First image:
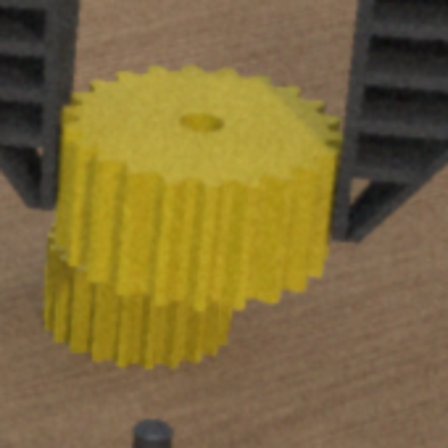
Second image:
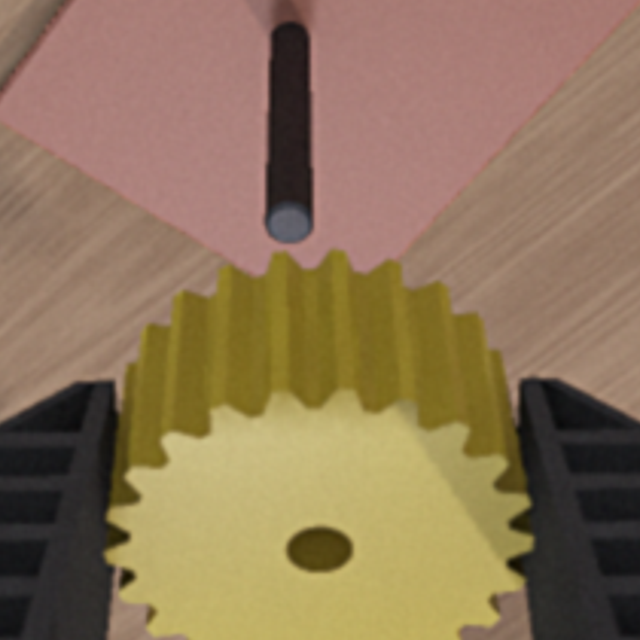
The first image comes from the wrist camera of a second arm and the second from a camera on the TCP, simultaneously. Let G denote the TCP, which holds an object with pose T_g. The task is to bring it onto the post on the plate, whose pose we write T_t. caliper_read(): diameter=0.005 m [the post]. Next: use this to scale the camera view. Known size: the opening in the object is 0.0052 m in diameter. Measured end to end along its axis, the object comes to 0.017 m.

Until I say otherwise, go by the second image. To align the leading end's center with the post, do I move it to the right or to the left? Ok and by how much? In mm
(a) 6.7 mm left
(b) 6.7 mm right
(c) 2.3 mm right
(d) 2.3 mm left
d
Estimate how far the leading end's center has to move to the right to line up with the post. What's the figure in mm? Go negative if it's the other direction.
-2.3
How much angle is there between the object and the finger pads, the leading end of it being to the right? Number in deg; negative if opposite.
-1
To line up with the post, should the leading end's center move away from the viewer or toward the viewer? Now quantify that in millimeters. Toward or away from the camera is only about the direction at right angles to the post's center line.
0.1 mm toward
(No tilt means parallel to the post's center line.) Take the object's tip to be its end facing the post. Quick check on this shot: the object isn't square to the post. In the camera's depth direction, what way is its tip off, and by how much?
Toward the camera, 3°
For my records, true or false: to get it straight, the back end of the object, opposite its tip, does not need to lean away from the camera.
True
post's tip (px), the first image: (153, 426)
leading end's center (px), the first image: (189, 241)
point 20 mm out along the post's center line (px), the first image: (165, 291)
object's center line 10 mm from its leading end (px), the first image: (196, 170)
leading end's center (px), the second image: (315, 402)
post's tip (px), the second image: (289, 225)
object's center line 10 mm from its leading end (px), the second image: (317, 487)
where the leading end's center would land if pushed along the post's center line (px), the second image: (311, 226)
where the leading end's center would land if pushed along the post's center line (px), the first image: (171, 429)
